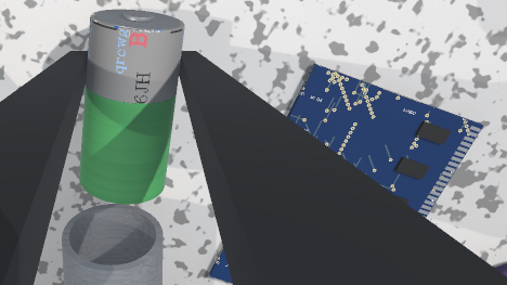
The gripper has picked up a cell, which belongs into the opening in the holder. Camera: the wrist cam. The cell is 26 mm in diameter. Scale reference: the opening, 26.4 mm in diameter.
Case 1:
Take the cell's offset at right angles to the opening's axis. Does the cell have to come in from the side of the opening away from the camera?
Yes
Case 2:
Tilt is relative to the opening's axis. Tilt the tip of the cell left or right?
Right
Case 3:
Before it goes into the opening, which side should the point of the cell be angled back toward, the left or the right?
It should be angled back toward the right.
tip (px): [122, 179]
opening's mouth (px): [112, 233]
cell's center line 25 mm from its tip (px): [129, 103]
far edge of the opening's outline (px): [112, 207]
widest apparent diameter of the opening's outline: 87 px
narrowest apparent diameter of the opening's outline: 57 px
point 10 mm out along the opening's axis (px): [112, 205]
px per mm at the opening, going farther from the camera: 2.2
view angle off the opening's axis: 52°
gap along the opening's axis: 16.1 mm
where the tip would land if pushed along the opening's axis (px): [122, 225]
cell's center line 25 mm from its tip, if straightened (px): [121, 103]
